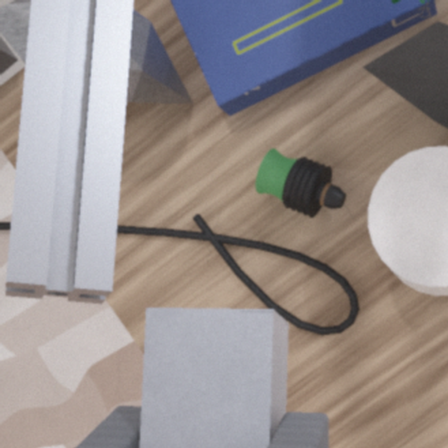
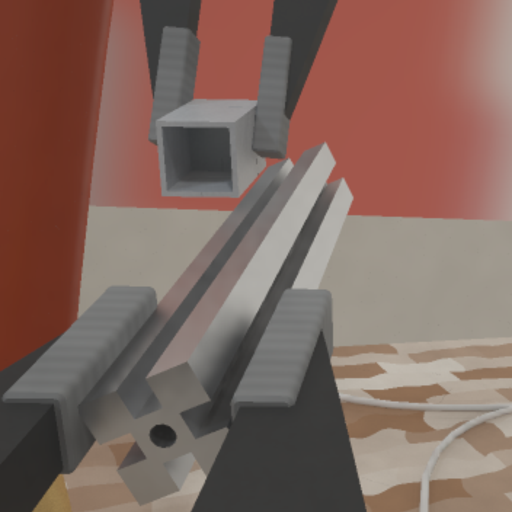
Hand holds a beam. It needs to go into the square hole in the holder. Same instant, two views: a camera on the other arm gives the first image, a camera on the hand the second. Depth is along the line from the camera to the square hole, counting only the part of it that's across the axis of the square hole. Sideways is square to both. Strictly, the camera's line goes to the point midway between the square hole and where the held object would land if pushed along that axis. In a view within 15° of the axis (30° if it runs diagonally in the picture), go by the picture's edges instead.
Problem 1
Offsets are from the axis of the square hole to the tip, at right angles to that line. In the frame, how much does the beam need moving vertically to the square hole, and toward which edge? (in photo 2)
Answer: 5 mm, toward the top edge

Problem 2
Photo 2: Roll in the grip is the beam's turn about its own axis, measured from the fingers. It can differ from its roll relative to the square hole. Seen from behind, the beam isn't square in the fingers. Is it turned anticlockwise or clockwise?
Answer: anticlockwise

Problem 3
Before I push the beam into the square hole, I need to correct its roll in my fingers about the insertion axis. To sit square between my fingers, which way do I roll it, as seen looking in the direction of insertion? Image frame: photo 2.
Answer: Clockwise

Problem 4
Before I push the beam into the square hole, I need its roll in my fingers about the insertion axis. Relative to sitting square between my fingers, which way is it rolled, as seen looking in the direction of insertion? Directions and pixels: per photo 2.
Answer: Counterclockwise

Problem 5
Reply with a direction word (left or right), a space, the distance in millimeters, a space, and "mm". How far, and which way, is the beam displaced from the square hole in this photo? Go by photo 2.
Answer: right 28 mm

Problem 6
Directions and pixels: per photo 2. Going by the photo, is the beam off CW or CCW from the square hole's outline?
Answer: It's off 25° CCW.

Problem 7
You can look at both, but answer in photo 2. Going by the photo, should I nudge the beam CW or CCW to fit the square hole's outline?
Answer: Nudge it 25° CW.

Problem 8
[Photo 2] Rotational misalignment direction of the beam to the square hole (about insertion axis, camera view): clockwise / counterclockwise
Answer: counterclockwise

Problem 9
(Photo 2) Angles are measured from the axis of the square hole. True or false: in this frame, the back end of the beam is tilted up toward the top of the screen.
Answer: False

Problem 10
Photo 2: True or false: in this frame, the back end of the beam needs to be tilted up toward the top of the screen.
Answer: True
